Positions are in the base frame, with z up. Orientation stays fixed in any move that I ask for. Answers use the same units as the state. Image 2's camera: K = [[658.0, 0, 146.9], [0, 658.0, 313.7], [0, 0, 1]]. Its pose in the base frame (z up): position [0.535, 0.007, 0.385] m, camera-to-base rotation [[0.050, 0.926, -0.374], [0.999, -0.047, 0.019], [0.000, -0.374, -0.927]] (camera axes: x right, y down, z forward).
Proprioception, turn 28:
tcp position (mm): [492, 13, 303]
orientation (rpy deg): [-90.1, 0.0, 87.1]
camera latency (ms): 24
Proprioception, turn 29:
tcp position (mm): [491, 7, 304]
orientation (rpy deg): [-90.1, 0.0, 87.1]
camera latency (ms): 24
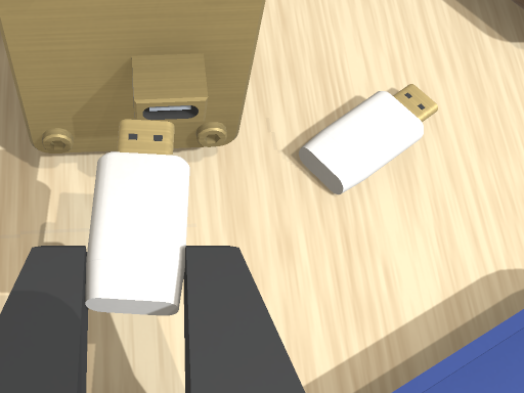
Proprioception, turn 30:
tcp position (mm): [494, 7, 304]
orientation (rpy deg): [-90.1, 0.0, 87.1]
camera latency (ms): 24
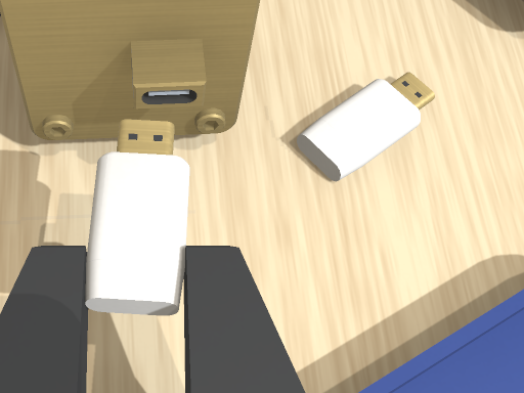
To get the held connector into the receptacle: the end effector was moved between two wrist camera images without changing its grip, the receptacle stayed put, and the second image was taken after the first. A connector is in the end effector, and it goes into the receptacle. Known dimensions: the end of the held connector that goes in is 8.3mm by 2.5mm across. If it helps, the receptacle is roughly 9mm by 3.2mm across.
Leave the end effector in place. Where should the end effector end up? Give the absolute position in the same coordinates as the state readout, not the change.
[494, 7, 304]
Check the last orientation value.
[-90.1, 0.0, 87.1]
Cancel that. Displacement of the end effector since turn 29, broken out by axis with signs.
[3, 0, 0]
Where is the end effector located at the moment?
[494, 7, 304]
